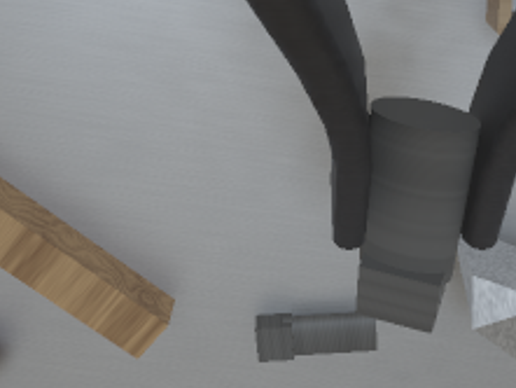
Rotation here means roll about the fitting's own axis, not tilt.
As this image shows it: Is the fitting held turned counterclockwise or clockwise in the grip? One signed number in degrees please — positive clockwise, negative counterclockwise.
19
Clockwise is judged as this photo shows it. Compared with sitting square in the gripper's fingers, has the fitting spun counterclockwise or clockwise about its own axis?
clockwise
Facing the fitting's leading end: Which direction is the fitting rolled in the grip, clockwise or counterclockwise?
counterclockwise
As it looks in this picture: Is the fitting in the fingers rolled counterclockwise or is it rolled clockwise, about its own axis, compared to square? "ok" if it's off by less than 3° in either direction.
clockwise
